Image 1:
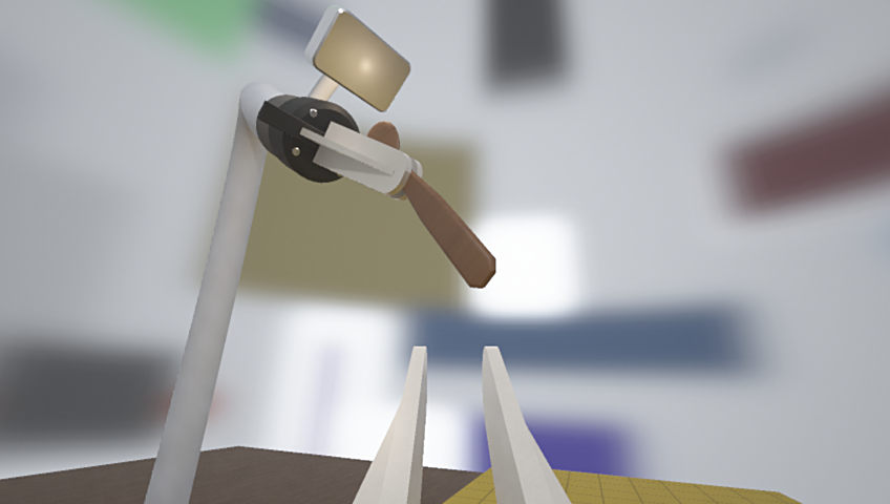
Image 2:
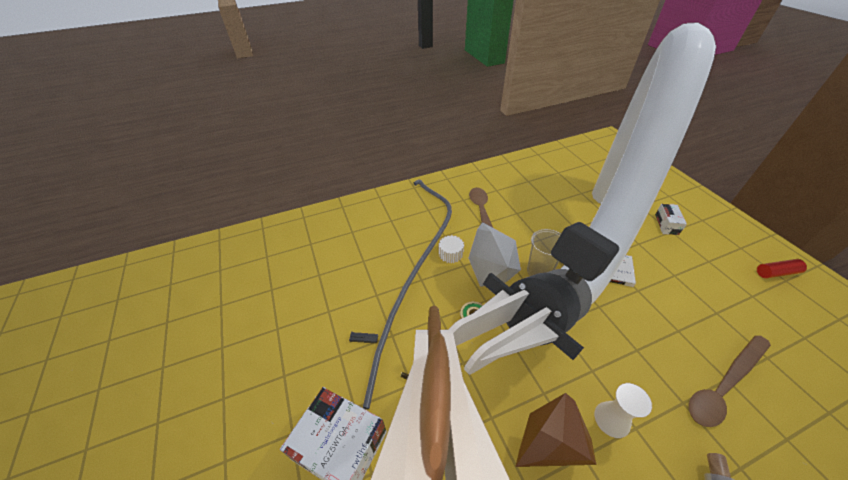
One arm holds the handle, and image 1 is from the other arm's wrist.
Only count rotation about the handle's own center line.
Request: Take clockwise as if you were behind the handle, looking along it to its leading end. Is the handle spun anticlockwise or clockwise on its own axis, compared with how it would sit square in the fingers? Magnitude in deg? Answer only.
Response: Clockwise, 4°
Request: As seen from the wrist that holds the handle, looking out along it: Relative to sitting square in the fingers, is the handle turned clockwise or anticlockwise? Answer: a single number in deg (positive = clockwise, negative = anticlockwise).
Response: 4
